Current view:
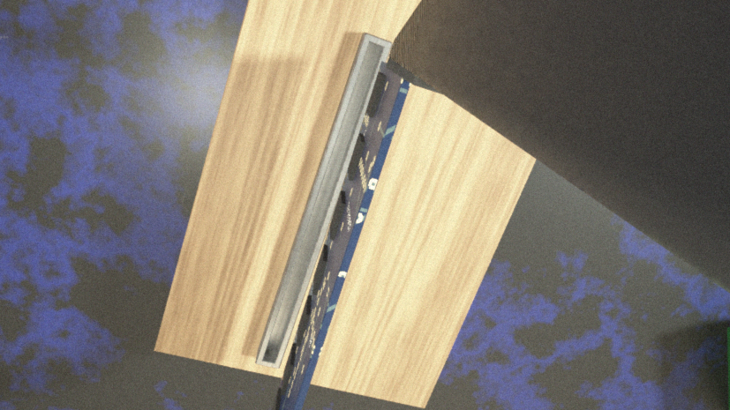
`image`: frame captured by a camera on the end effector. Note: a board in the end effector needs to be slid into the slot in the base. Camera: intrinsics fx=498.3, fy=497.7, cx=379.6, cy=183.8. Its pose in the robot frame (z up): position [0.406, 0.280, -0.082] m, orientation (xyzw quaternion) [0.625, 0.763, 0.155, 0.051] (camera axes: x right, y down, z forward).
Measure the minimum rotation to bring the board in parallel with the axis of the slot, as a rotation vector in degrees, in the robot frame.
[-2, 0, 0]
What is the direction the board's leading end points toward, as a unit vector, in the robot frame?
[-0.01, 0.03, -1.00]
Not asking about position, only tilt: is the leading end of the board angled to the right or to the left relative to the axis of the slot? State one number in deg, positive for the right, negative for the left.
+2
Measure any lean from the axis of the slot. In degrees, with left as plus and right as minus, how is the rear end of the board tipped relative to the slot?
+2°
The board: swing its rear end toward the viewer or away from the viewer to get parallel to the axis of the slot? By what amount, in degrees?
0°
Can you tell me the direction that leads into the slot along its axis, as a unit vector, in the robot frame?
[0.00, 0.00, -1.00]
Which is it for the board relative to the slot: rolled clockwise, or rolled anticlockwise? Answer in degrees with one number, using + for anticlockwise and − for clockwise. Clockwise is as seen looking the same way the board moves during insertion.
+2
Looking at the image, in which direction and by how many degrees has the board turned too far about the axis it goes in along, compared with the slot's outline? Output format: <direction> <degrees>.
counterclockwise 2
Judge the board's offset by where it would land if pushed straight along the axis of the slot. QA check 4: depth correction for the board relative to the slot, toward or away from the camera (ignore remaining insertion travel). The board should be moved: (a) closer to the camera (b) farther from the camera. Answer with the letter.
a
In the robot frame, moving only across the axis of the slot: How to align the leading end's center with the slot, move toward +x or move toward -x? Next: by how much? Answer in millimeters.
2 mm -x
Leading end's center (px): (325, 247)
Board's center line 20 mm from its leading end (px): (324, 285)
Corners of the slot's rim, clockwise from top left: (369, 43), (383, 48), (275, 362), (262, 359)
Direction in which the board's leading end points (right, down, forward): [-0.09, -0.30, 0.95]
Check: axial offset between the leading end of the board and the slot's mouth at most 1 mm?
No
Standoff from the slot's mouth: 15 mm
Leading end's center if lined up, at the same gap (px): (317, 237)
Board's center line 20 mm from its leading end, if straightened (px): (327, 285)
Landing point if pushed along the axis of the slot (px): (325, 226)
